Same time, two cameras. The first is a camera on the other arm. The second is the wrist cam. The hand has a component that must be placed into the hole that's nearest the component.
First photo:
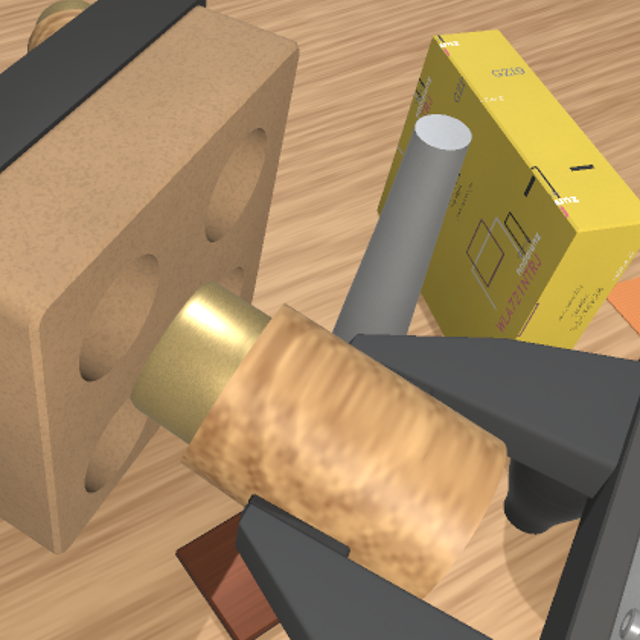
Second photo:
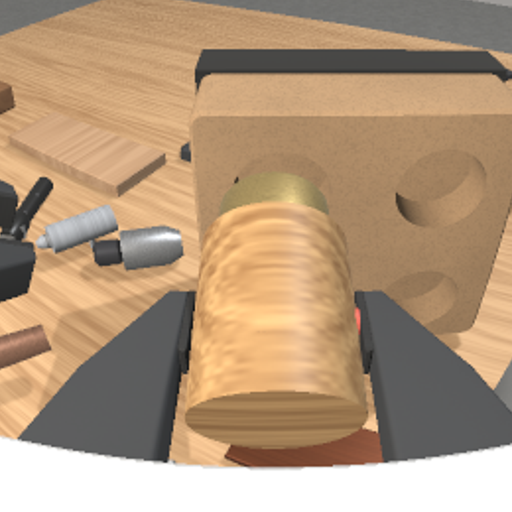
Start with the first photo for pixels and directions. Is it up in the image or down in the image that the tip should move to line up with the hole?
down

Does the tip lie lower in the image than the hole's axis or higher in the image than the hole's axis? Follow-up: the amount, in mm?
0.8 mm higher

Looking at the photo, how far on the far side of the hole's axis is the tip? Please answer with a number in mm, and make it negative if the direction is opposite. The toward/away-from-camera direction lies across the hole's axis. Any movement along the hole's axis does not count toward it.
-5.7

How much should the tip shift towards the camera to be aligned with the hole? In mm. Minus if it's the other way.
-5.7

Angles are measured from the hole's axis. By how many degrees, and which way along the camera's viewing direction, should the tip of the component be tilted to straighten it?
9° away from the camera

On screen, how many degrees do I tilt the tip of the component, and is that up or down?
5°, down

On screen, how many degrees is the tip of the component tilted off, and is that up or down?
5°, up
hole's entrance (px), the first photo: [121, 318]
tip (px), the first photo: [170, 341]
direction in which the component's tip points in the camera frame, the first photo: [-0.82, -0.54, 0.20]
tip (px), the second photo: [274, 208]
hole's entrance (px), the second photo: [282, 194]
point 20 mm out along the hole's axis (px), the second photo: [282, 234]
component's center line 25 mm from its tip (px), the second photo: [274, 279]
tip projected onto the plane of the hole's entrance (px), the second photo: [274, 180]
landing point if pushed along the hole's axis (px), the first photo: [114, 310]

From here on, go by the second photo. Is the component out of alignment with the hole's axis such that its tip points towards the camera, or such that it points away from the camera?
towards

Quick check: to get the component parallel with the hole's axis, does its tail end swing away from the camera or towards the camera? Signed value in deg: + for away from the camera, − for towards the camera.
-11
